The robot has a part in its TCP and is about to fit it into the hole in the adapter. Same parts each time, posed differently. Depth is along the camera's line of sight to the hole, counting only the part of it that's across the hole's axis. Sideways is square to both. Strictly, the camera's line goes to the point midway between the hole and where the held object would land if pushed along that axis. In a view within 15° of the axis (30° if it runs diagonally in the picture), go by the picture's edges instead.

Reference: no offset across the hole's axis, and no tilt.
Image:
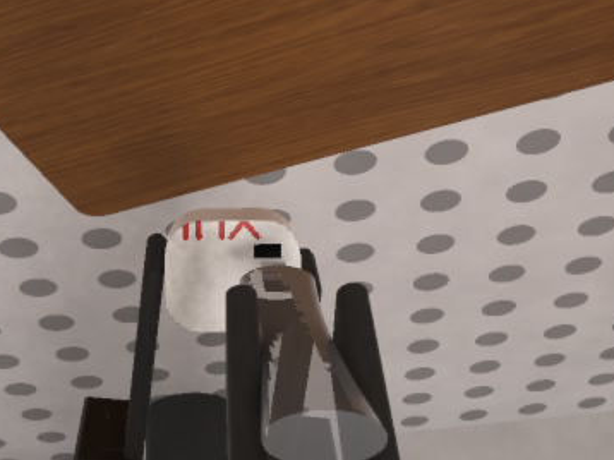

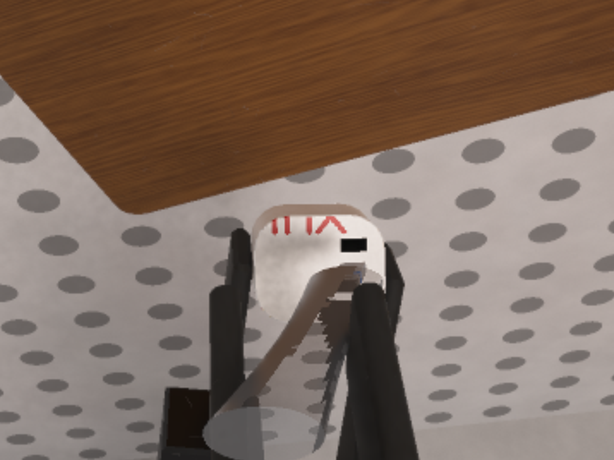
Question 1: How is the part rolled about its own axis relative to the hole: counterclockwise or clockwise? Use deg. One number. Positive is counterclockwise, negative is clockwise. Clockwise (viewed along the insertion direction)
+5
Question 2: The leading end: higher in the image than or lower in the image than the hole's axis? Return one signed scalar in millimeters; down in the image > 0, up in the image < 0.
-0.4
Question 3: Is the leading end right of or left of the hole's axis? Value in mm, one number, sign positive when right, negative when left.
-3.6
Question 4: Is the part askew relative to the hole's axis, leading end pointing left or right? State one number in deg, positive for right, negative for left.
+15
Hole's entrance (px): (353, 245)
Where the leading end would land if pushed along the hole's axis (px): (337, 243)
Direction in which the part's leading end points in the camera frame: [0.24, 0.01, 0.97]

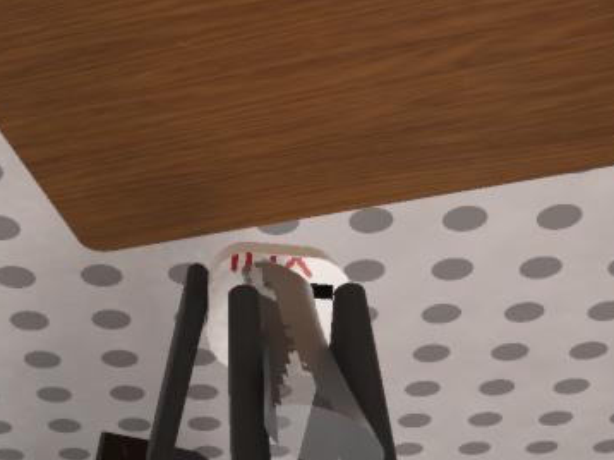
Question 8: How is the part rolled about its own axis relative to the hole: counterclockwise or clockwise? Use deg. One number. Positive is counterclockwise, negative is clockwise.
-15
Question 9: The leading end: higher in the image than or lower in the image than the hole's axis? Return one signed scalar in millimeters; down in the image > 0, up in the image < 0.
-5.7
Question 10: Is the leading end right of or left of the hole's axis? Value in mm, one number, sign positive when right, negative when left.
-9.7
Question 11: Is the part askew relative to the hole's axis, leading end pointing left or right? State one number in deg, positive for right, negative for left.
+1
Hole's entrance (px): (318, 291)
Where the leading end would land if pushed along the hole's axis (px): (270, 262)
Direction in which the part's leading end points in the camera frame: [-0.02, 0.01, 1.00]

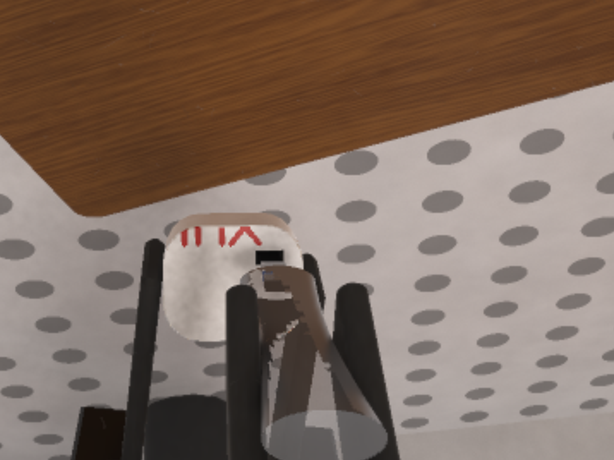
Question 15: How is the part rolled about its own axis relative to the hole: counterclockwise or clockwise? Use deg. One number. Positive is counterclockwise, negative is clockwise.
0
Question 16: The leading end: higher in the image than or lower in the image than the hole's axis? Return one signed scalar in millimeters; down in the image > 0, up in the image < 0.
0.0
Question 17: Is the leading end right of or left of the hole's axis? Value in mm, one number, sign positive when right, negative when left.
+0.1
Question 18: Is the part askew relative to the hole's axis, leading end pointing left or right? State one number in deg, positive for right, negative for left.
0
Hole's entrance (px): (269, 257)
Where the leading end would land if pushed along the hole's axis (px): (269, 257)
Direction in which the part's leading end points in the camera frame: [-0.02, 0.01, 1.00]

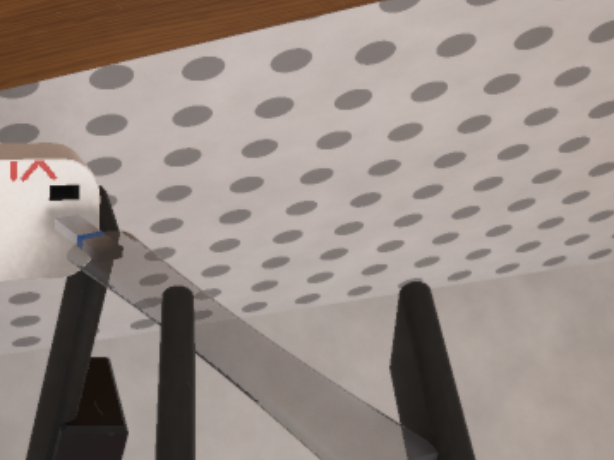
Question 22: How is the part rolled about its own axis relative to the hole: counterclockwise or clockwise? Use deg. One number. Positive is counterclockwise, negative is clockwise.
+1
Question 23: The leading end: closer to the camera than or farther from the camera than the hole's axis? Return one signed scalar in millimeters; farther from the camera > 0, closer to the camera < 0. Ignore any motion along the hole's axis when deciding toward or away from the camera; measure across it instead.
+2.8
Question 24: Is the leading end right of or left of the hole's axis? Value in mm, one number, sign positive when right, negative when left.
-2.3
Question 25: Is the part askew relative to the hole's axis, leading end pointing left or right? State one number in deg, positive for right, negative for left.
-14
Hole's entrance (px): (64, 192)
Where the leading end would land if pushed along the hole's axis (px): (60, 211)
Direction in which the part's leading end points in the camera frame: [-0.60, -0.21, 0.77]

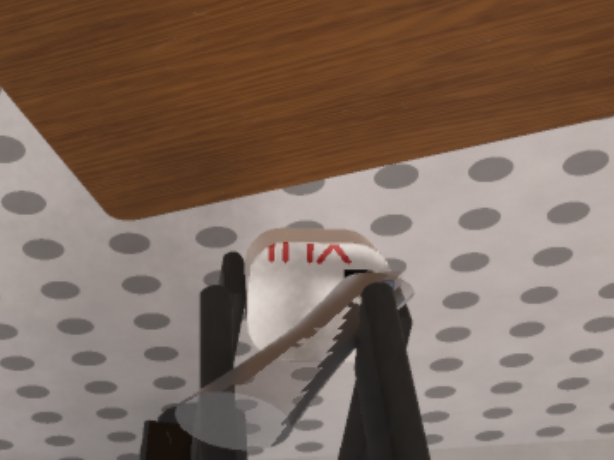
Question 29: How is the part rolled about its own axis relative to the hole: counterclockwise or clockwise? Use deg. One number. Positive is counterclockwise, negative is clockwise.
+2
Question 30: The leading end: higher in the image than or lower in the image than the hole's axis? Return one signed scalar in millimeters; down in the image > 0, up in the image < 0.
-1.4
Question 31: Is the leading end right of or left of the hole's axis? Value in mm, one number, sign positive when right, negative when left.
+5.5
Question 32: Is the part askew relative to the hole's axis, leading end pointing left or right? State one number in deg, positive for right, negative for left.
+22
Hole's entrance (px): (358, 277)
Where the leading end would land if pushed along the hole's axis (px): (385, 269)
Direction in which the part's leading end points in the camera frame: [0.36, 0.03, 0.93]

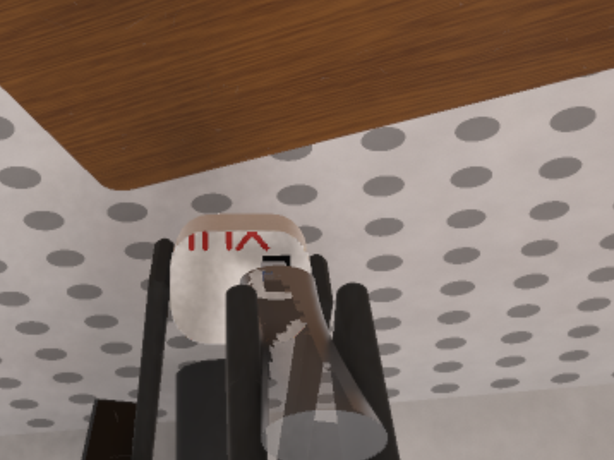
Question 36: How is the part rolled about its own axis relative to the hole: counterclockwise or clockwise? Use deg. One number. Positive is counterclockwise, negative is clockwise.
0
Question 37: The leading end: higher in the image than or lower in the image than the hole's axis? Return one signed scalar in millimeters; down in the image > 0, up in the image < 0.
-1.2
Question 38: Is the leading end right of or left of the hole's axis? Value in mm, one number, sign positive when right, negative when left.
-1.1
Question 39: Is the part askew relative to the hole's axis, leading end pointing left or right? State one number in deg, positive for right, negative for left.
-2
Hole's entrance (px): (276, 262)
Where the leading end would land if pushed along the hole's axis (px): (271, 256)
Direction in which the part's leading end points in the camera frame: [-0.02, 0.01, 1.00]

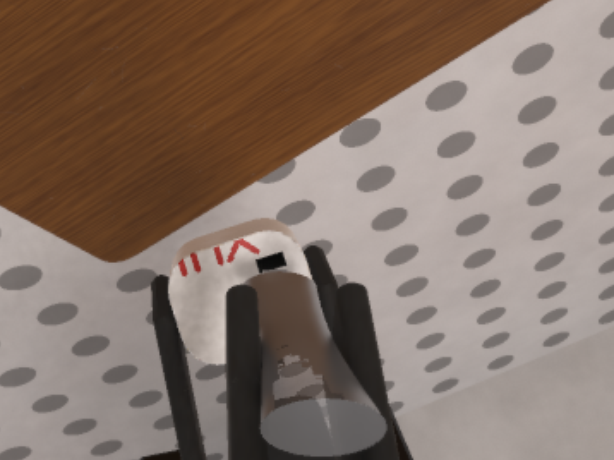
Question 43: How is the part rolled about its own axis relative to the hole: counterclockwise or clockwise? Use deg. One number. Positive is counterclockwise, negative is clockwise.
-17
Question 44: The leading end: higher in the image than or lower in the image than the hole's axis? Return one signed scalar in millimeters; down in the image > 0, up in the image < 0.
+1.1
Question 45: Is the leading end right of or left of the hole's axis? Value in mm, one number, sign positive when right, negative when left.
+0.3
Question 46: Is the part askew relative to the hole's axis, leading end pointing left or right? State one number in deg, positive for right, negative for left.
0
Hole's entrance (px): (271, 262)
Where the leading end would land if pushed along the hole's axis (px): (272, 268)
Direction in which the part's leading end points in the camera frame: [-0.01, 0.04, 1.00]
